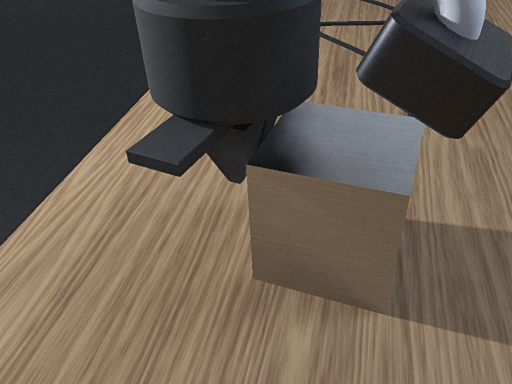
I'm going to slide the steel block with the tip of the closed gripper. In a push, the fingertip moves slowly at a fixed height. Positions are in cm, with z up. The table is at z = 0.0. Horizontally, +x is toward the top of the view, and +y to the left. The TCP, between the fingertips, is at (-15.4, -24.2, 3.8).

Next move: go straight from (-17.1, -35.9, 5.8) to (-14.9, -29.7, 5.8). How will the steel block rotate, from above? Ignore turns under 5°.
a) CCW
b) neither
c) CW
a
